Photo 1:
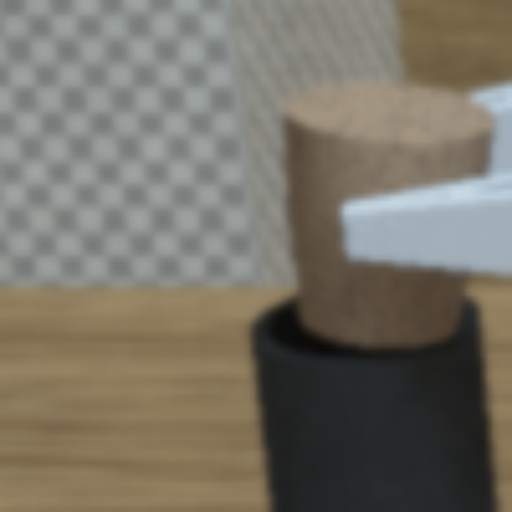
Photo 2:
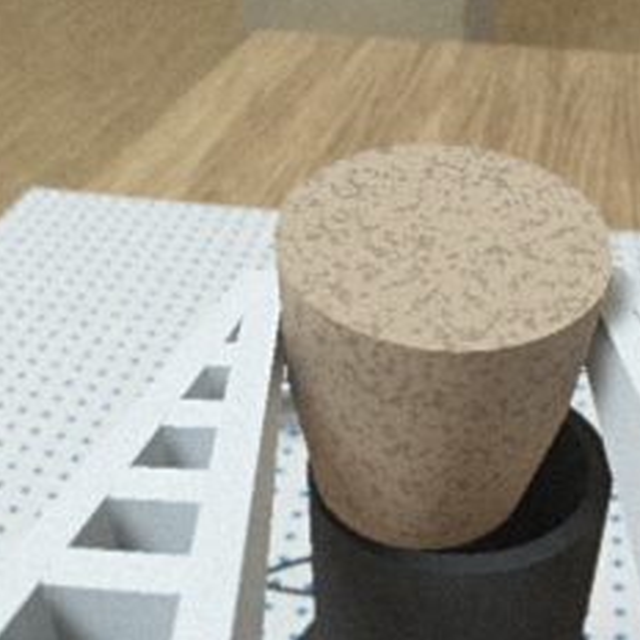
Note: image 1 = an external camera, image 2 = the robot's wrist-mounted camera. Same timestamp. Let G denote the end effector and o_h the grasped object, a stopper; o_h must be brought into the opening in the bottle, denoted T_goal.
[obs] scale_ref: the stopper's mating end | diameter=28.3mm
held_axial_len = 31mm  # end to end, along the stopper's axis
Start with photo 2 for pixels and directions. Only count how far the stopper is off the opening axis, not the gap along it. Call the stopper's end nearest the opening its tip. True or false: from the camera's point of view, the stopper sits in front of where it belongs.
True
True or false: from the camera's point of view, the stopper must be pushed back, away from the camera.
True
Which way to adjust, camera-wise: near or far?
Far.
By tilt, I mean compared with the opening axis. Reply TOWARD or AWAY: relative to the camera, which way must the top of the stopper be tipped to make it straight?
AWAY
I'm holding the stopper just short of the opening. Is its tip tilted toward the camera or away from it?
Away from the camera.
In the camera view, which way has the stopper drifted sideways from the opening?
To the left
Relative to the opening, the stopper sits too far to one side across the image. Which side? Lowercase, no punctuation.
left
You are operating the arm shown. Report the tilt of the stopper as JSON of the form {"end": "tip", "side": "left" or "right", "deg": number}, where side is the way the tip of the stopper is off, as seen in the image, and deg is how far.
{"end": "tip", "side": "left", "deg": 3}
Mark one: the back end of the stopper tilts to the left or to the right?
right
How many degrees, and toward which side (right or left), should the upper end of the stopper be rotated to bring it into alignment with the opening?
3° to the left
